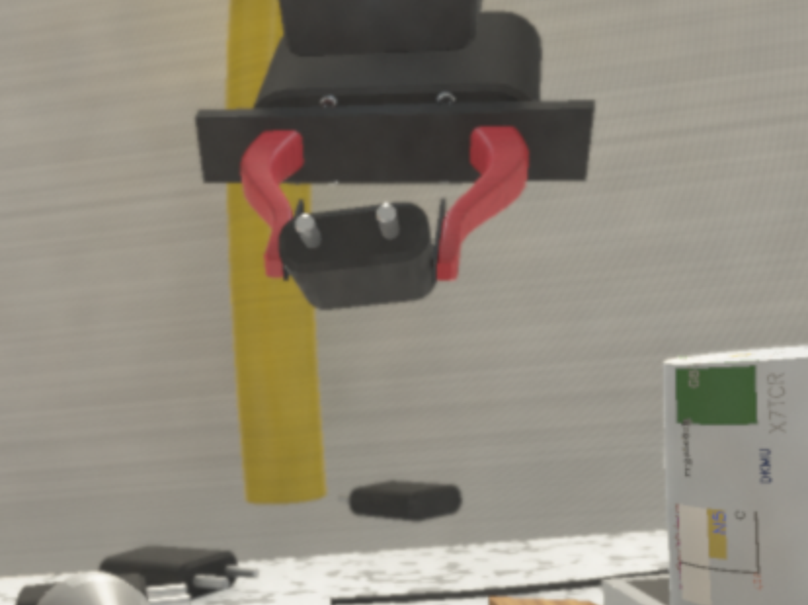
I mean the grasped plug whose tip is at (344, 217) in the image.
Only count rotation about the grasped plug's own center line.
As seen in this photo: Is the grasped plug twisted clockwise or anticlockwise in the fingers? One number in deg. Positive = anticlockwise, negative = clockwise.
8
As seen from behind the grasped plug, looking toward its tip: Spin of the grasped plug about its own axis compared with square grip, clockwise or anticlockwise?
clockwise
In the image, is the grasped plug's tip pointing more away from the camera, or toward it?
toward
